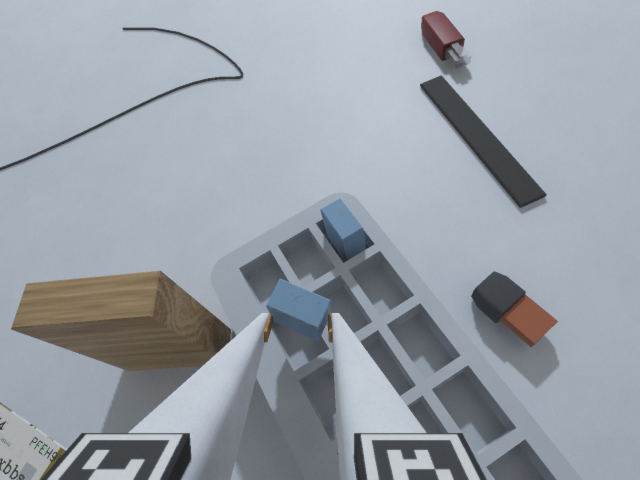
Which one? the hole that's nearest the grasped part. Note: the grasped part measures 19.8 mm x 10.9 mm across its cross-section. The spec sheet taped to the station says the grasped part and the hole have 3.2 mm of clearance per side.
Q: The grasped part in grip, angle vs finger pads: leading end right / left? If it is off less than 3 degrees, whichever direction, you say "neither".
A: neither

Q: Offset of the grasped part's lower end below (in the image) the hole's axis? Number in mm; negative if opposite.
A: -2

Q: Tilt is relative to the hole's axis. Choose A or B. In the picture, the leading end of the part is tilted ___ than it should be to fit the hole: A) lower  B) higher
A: B

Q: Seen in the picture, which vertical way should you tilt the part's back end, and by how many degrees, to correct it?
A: Up, 6°

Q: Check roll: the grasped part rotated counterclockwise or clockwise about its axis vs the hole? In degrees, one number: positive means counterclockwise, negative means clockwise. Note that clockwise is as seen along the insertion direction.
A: 36

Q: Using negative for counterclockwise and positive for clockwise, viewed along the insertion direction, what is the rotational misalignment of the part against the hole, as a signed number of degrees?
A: -36°

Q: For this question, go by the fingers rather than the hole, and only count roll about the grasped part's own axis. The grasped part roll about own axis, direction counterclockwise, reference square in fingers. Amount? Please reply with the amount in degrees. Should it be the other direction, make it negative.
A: -24

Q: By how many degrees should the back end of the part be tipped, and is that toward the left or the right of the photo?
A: 9°, toward the left.

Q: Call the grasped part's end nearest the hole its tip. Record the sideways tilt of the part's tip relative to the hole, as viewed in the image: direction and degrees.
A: Left, 9°

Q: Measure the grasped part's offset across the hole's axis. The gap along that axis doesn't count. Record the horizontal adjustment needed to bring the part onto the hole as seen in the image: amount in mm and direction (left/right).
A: 4 mm left

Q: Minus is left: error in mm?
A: 4 mm
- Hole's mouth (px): (296, 334)
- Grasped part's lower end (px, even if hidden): (301, 319)
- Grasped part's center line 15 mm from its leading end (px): (300, 311)
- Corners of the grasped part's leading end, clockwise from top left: (286, 299), (328, 317), (318, 340), (275, 321)
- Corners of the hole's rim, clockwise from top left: (266, 319), (299, 299), (329, 348), (293, 371)
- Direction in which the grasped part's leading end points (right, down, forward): [0.00, 0.39, 0.92]
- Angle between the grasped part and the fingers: 33 degrees
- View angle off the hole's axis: 20 degrees
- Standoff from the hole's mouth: 12 mm
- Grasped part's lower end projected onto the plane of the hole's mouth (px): (307, 327)
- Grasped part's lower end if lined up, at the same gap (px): (291, 326)
